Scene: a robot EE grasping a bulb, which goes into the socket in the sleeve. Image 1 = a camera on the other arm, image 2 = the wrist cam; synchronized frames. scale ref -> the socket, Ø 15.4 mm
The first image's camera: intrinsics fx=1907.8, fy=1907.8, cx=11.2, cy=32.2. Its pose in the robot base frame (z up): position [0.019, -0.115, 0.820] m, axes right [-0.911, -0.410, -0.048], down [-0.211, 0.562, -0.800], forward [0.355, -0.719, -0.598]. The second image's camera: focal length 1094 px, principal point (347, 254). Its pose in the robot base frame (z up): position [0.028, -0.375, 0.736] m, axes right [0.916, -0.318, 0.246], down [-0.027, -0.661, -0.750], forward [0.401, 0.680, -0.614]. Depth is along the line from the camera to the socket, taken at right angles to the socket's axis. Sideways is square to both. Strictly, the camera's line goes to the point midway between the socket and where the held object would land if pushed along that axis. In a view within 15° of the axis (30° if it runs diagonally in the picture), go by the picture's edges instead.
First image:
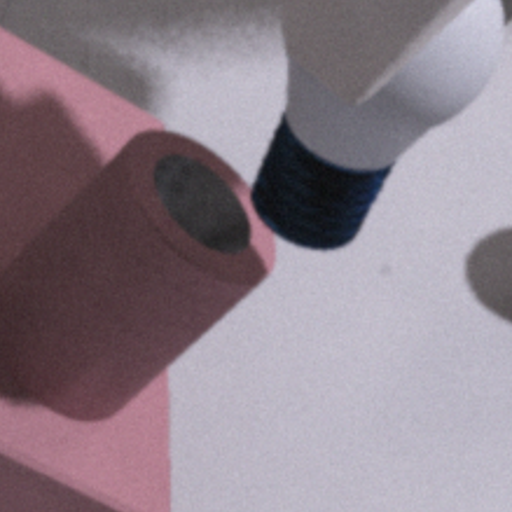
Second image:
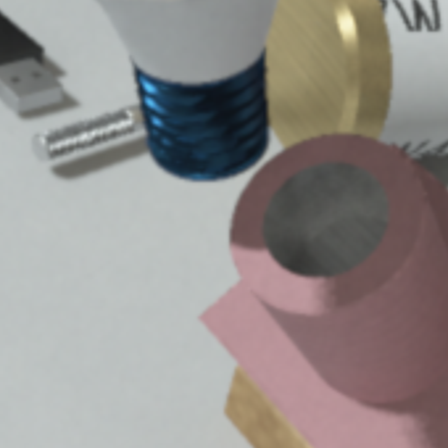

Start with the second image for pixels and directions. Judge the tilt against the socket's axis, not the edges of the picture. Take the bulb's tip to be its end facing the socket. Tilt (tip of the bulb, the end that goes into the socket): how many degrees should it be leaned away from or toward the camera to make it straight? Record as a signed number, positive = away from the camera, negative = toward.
7°
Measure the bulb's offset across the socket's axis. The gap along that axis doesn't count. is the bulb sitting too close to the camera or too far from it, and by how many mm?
too far from the camera, 8.3 mm
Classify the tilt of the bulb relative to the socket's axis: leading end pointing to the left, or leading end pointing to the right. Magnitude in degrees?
Left, 20°
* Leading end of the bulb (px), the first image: (304, 210)
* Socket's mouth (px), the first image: (202, 203)
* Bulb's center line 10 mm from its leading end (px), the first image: (332, 150)
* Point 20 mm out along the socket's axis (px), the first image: (306, 103)
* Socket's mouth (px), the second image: (324, 218)
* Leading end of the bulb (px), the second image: (209, 142)
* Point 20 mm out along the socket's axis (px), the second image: (271, 126)
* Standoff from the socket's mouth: 12.9 mm
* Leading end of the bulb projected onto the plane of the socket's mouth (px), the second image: (247, 198)
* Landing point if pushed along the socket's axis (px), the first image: (235, 273)
